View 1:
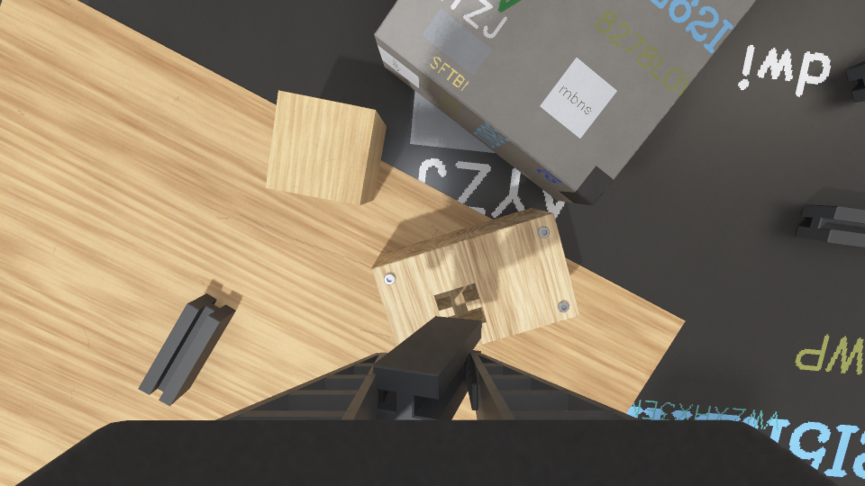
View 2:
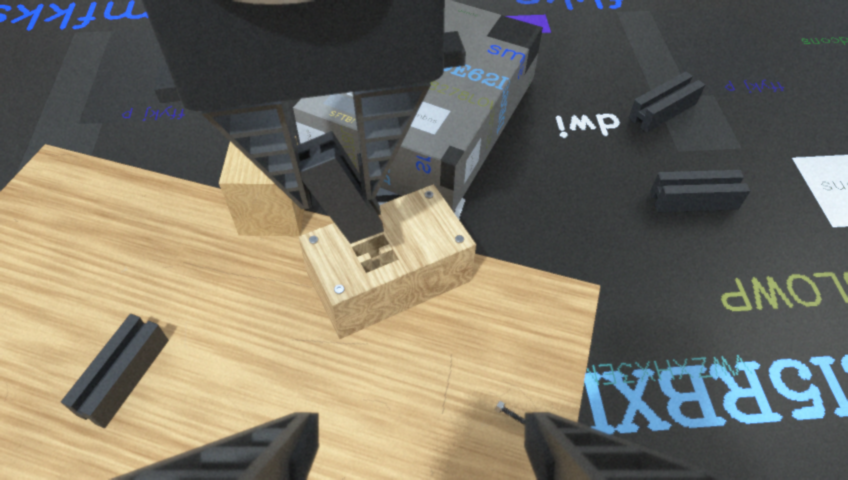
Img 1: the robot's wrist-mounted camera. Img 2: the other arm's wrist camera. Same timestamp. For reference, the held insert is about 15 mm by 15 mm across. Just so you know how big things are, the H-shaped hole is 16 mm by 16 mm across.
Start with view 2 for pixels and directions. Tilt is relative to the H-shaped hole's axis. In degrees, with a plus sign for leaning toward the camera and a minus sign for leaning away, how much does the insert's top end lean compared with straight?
-3°

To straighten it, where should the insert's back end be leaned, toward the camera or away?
It should be leaned toward the camera.

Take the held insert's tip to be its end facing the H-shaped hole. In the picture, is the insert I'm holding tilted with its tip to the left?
No

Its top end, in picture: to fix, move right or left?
right

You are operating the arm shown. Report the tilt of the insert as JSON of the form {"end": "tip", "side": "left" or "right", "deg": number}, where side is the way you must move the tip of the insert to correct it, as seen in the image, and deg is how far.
{"end": "tip", "side": "left", "deg": 20}

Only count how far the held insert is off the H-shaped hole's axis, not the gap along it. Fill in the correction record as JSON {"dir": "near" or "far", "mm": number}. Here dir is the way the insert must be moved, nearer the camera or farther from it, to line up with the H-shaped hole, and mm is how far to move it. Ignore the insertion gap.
{"dir": "far", "mm": 2.8}

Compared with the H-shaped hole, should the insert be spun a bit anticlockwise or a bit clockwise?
anticlockwise

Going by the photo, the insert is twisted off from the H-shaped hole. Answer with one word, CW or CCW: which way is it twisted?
CW

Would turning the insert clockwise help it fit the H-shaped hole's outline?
No.

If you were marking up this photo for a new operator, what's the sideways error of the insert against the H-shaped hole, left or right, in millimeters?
Left, 2.8 mm

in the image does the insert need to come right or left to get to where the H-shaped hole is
right

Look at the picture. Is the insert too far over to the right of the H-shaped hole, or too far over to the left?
left
